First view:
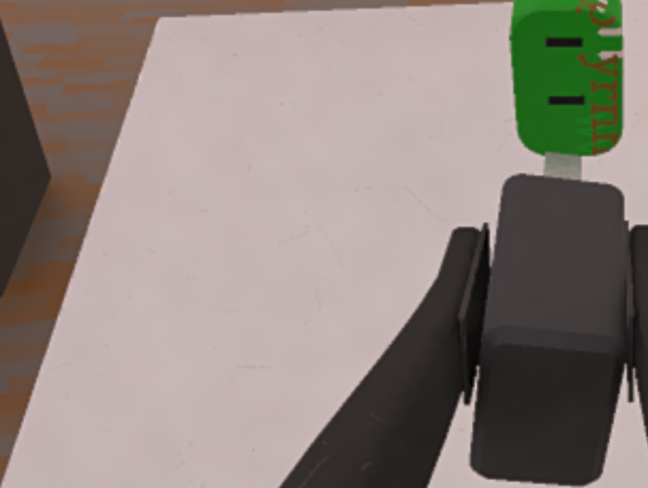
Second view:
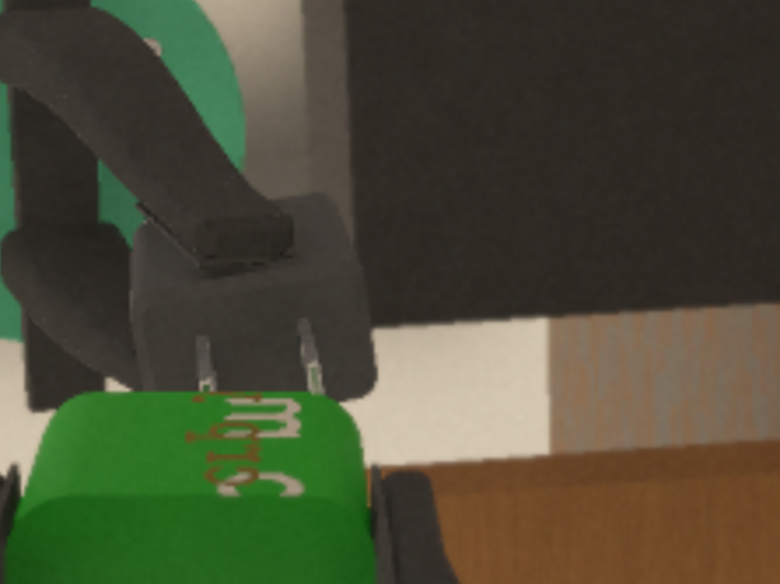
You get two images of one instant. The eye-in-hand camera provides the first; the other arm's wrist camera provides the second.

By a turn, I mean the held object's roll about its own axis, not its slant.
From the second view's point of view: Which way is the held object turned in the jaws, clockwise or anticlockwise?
anticlockwise
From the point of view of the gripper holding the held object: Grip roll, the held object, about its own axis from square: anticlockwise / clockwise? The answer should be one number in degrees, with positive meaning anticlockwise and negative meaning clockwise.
-8.8
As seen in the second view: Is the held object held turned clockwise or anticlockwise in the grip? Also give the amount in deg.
anticlockwise, 8.8°
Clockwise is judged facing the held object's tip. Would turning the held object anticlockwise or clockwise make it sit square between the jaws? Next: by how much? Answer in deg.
clockwise, 8.8°
